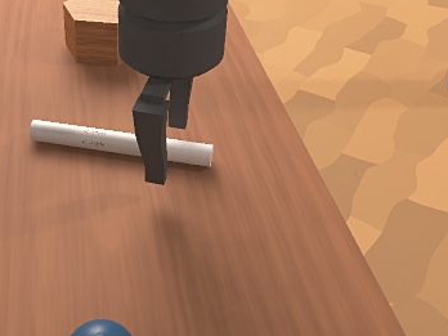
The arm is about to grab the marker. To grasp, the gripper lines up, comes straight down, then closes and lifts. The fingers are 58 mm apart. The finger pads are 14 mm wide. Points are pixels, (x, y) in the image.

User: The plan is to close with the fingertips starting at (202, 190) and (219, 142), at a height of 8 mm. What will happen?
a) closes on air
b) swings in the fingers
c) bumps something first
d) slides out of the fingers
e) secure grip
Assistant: e
